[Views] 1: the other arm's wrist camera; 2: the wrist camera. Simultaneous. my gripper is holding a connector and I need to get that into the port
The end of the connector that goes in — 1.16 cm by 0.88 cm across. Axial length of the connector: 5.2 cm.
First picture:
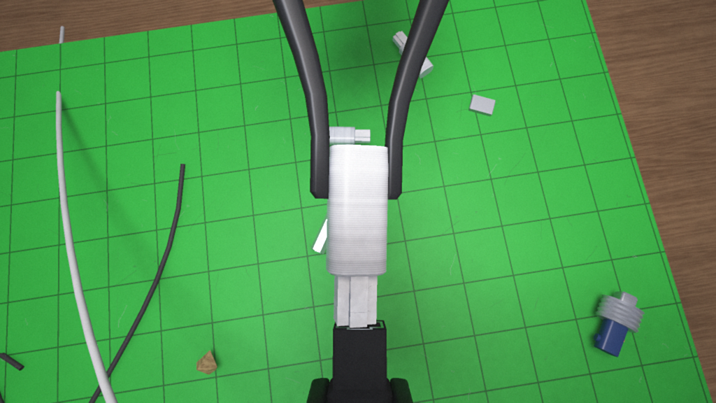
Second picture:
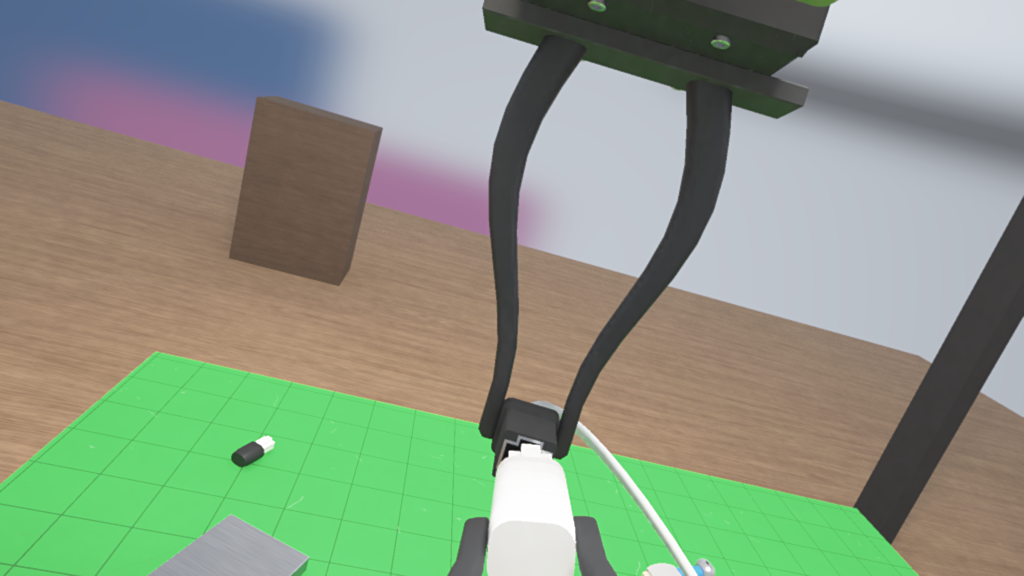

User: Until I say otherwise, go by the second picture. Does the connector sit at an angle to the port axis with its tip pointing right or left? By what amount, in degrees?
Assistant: left, 1°

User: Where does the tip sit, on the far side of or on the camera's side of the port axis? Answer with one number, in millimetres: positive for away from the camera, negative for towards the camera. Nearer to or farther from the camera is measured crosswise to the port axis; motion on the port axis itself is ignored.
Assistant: 0.6

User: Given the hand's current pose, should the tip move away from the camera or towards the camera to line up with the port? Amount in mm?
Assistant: towards, 0.6 mm

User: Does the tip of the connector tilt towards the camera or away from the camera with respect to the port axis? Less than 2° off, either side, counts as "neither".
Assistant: away

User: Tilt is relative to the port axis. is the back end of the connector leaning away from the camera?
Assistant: no

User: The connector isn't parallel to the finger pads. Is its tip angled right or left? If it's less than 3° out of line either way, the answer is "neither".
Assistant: neither

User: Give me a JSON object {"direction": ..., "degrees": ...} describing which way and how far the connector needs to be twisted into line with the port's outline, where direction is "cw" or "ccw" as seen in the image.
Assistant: {"direction": "cw", "degrees": 12}
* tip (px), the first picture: (354, 321)
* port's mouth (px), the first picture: (359, 324)
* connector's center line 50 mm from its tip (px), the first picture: (357, 153)
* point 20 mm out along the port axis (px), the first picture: (359, 256)
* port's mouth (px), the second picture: (524, 460)
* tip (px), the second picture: (529, 464)
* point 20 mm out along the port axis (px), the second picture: (523, 497)
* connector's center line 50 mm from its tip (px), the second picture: (531, 552)
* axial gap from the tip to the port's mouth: 0.8 mm
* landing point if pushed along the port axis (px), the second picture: (529, 462)
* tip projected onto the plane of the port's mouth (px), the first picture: (354, 324)

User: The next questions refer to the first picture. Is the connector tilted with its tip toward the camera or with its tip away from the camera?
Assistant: It's tilted 6° with its tip away from the camera.

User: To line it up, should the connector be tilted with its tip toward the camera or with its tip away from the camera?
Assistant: Tilt it 6° with its tip toward the camera.
